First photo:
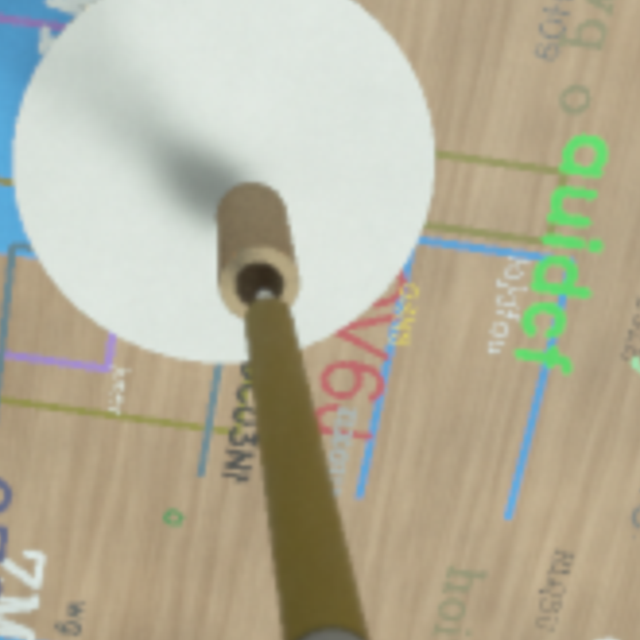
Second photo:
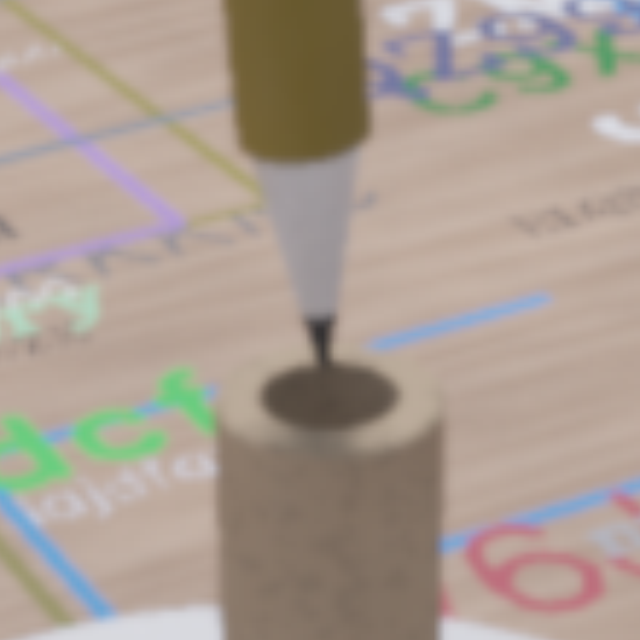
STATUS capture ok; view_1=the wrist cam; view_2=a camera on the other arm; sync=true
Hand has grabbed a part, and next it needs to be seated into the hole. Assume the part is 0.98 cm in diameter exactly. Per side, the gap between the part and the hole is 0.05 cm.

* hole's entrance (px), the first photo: (259, 285)
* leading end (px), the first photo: (262, 290)
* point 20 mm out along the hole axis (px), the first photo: (263, 324)
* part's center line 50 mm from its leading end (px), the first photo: (279, 380)
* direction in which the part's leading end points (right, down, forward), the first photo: [0.02, -0.22, 0.97]
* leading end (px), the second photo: (323, 363)
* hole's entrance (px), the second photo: (328, 395)
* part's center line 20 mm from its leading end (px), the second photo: (303, 124)
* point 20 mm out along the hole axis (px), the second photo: (327, 153)
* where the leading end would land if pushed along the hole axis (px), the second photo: (323, 391)
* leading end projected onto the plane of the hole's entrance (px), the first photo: (262, 285)
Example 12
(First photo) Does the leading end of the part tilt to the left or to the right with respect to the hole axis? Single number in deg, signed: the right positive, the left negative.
-1
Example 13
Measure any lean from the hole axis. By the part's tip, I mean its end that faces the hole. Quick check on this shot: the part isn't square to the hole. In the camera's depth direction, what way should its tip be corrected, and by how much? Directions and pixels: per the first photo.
Toward the camera, 4°
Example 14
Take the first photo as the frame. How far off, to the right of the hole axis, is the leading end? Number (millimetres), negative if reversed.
0.7
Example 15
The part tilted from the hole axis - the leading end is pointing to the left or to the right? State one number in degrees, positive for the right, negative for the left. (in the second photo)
4
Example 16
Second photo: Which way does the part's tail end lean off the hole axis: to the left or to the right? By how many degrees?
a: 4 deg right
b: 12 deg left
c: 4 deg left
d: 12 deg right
c
